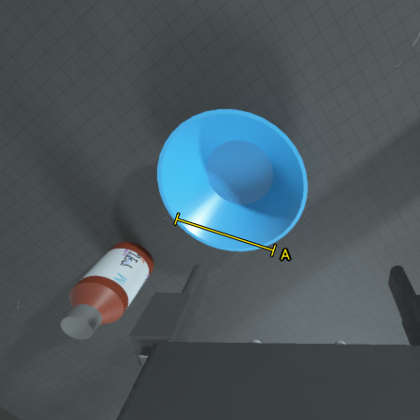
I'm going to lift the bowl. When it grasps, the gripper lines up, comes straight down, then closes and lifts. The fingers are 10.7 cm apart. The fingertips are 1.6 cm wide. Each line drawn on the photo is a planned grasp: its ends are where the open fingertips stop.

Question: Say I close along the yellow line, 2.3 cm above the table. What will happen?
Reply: It slips out as the fingers close.
